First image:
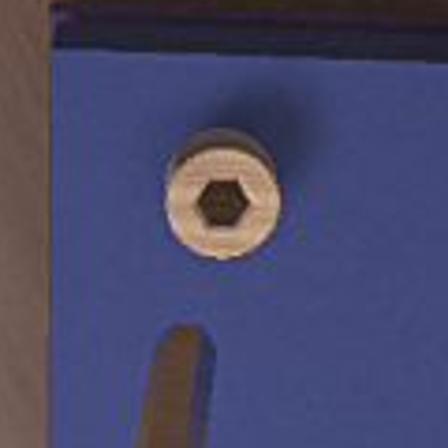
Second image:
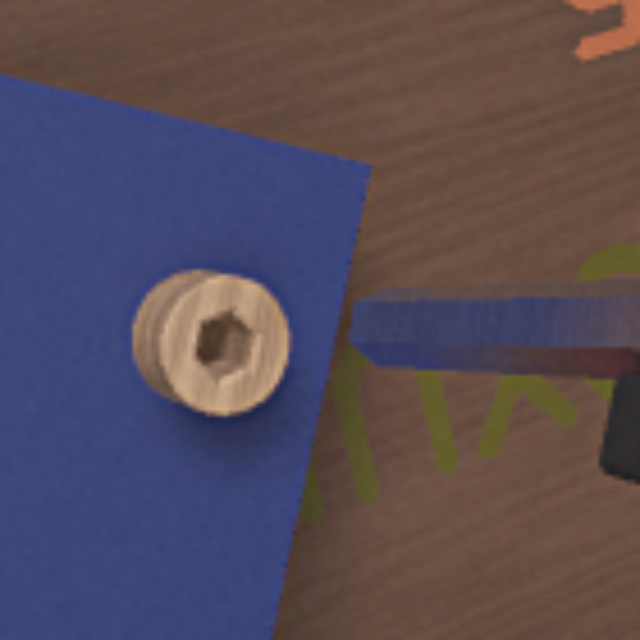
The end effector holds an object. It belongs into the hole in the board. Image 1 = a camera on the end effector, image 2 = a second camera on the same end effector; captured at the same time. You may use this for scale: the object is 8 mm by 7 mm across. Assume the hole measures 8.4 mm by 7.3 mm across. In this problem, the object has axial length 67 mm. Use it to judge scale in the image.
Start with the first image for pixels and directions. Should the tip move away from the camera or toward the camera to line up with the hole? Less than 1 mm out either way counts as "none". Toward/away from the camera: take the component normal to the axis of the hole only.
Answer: Toward
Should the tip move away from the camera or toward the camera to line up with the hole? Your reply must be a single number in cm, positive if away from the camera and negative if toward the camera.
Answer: -0.35
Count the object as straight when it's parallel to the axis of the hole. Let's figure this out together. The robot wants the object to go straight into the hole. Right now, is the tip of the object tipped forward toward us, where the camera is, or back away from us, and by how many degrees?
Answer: Forward toward us, 3 degrees.
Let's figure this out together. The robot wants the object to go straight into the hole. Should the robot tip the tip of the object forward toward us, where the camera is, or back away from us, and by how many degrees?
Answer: Back away from us, 3 degrees.
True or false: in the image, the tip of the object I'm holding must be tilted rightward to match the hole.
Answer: False
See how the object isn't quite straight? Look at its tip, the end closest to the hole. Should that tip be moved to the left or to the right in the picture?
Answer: Left
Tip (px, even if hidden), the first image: (185, 346)
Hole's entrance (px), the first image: (223, 203)
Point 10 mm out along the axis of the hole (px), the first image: (226, 225)
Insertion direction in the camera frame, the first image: [0.00, -0.46, 0.89]
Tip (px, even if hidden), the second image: (381, 327)
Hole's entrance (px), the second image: (227, 346)
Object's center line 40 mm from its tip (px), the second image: (599, 329)
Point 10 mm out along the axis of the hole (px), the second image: (261, 356)
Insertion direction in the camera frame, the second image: [-0.36, -0.10, 0.93]
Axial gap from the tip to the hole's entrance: 4.48 cm
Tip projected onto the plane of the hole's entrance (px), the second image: (207, 289)
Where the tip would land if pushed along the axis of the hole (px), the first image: (180, 229)
